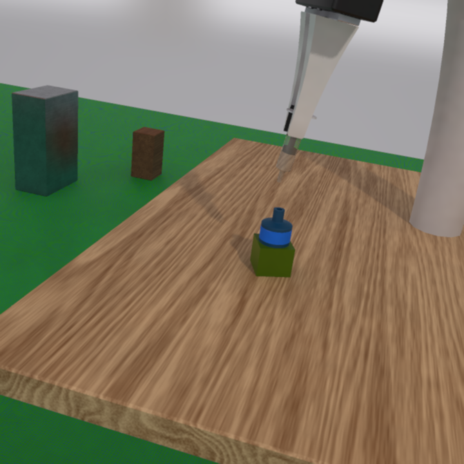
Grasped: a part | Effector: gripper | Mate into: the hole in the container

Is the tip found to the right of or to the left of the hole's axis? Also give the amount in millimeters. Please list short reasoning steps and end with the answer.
Tip at [278, 181], hole at [279, 209]
Gap along the axis ≈ 29.1 mm
Pushed straight in, it lands at [274, 206]
Its miss has a component of 4.7 px to the left
Scale that way ≈ 0.91 px/mm
Offset = 4.7 / 0.91 = 5.2 mm
Answer: 5.2 mm left
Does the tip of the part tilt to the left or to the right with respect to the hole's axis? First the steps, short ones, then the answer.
Tip at [278, 181]
30 mm back along its center line: [287, 155]
If it were straight, that would be at [283, 155]
The difference has a component of 4.5 px to the right
At about 0.95 px/mm, that's 4.5 / 0.95 = 4.7 mm
Its top leans asin(4.7 / 30) = 9° that way, so its tip points to the left
Answer: Left
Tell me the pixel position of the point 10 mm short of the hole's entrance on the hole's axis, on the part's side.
[280, 200]
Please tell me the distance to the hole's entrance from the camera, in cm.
61.4 cm
